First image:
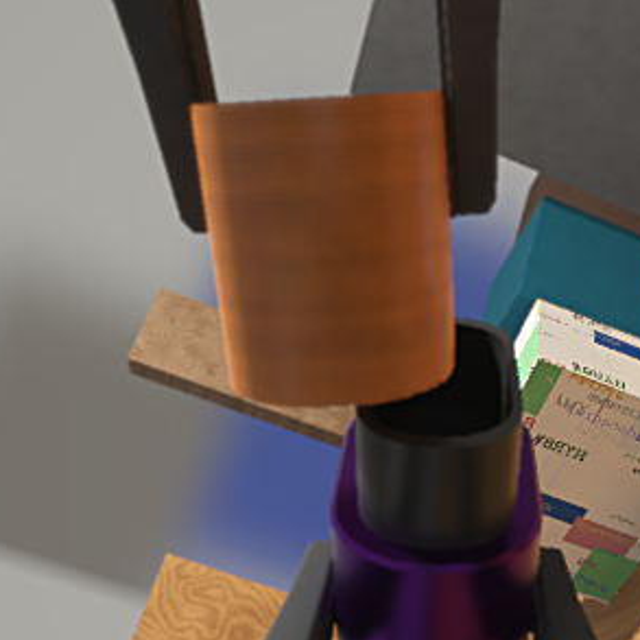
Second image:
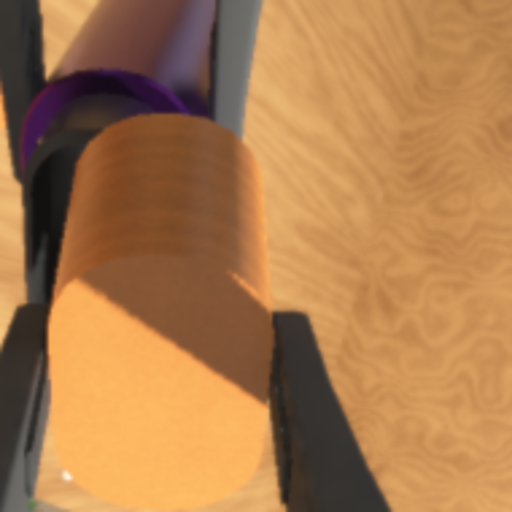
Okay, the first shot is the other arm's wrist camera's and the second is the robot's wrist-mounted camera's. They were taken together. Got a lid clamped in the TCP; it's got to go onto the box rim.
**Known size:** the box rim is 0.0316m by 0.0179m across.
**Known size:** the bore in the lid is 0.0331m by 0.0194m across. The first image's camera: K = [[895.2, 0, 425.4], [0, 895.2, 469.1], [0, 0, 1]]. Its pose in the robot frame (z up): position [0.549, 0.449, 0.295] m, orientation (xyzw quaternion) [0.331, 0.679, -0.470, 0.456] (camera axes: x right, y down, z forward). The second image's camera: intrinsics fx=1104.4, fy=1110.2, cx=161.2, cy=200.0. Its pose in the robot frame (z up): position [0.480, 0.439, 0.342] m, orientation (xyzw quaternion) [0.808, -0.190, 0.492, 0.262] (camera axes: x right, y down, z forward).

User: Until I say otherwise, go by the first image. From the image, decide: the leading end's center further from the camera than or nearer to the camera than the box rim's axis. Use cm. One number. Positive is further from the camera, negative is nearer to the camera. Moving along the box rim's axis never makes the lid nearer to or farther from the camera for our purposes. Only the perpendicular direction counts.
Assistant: -0.28
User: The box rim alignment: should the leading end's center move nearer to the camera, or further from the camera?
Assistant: Further
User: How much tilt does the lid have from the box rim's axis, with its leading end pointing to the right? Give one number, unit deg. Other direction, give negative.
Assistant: +4
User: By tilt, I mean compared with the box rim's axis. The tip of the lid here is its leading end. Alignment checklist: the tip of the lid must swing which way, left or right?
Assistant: left
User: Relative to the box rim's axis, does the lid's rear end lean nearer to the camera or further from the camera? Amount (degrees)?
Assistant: Further, 11°
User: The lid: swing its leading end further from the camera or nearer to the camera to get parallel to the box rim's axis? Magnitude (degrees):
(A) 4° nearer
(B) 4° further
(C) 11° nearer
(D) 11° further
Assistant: D
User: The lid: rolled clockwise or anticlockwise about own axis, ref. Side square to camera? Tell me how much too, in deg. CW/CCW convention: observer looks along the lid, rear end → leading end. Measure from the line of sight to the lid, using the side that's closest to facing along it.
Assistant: Clockwise, 8°
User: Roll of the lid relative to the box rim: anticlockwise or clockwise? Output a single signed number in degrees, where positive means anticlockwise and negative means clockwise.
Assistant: -1
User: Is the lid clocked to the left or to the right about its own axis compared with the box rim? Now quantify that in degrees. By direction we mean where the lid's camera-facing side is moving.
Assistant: Left, 1°
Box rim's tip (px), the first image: x=440, y=373
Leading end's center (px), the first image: x=351, y=355
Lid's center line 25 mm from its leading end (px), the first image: x=329, y=106
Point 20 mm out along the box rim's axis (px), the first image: x=445, y=196
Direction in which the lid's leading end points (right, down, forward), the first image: [0.05, 0.92, 0.38]
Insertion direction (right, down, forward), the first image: [-0.02, 0.83, 0.55]
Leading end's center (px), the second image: x=166, y=240
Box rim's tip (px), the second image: x=93, y=246
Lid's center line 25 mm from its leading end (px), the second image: x=159, y=389
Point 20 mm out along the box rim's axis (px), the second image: x=63, y=328
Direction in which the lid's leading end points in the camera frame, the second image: [0.03, -0.58, 0.82]
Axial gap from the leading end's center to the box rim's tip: 0.37 cm
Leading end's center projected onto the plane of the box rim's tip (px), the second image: x=169, y=227
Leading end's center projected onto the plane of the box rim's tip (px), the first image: x=352, y=385
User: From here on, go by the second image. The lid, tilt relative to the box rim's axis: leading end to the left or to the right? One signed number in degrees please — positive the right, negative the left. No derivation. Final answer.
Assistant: -7
